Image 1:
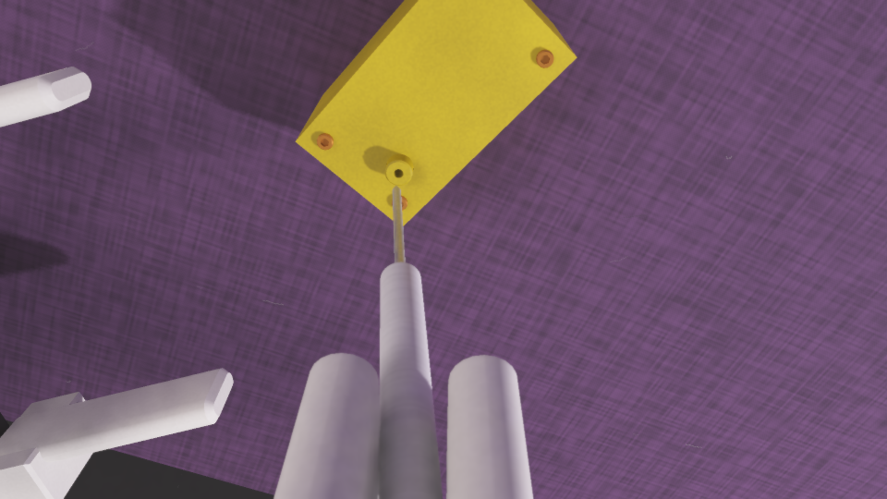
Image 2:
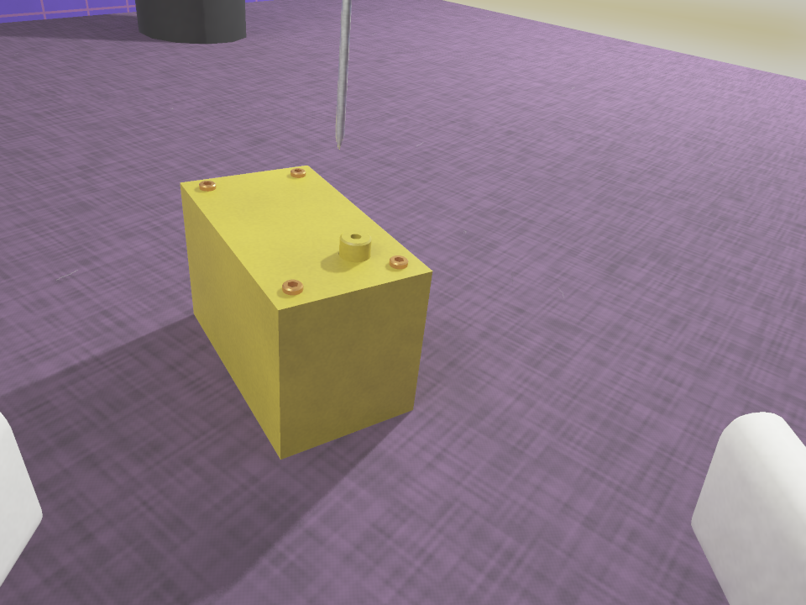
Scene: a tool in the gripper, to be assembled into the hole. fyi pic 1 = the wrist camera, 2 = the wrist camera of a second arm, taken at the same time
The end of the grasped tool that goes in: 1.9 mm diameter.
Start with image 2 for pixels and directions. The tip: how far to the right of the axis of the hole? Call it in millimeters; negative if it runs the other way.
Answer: -5
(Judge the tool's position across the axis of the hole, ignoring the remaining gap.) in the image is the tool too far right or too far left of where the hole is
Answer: too far left
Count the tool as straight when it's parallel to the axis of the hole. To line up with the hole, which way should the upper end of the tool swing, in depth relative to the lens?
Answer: Toward the lens
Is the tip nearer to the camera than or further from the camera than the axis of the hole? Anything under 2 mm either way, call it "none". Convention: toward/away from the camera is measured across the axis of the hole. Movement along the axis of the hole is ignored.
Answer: Further
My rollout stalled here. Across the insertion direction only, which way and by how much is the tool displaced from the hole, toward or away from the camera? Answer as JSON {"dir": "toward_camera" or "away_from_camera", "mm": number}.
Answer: {"dir": "away_from_camera", "mm": 2}
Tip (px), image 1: (396, 185)
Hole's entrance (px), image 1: (398, 173)
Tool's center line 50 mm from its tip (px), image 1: (402, 309)
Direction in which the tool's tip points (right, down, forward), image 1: [-0.09, -0.48, 0.87]
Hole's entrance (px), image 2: (355, 236)
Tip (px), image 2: (339, 149)
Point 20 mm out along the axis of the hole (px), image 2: (361, 149)
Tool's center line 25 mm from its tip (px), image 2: (345, 18)
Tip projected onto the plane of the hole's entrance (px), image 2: (335, 230)
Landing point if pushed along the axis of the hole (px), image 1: (401, 155)
